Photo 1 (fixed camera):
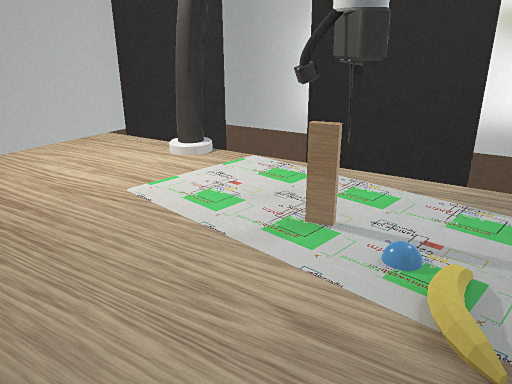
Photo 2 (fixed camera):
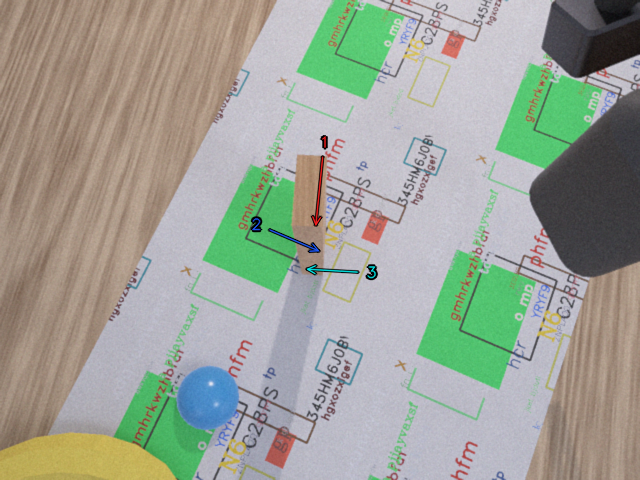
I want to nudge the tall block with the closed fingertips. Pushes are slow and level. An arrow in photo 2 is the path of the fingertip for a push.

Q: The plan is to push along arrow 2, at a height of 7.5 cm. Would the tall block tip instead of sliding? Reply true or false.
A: true
